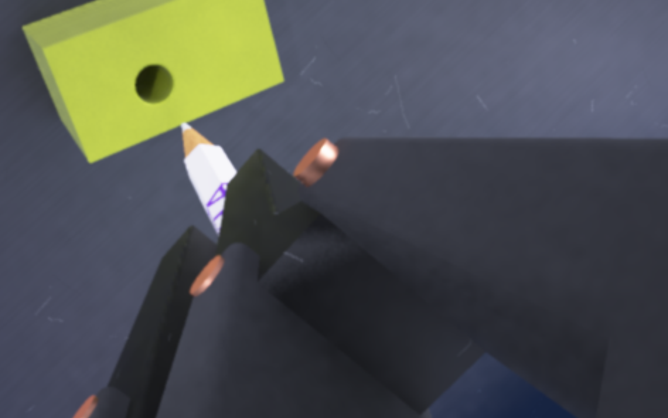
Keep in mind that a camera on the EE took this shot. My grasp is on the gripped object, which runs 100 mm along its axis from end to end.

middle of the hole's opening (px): (154, 84)
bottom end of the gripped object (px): (183, 124)
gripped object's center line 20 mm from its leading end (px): (201, 157)
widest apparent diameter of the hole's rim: 40 px
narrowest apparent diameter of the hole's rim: 38 px
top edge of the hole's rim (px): (154, 64)
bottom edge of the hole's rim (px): (155, 104)
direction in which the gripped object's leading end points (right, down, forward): [-0.28, -0.44, 0.85]
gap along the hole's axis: 34.3 mm
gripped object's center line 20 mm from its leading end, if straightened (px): (210, 145)
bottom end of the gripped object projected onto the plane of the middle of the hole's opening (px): (148, 97)

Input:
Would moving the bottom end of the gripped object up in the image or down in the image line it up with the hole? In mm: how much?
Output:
4.1 mm up

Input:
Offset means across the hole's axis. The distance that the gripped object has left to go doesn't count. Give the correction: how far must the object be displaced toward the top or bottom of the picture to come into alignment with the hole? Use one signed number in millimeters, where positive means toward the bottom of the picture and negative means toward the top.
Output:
-4.1 mm

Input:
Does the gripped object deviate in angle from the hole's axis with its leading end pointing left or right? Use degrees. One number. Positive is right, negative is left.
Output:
6

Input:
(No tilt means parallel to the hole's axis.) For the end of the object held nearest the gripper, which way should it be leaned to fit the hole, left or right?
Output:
right

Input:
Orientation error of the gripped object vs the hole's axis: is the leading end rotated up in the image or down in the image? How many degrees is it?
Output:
8 deg up

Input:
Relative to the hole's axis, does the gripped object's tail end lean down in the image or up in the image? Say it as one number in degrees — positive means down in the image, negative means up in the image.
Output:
8
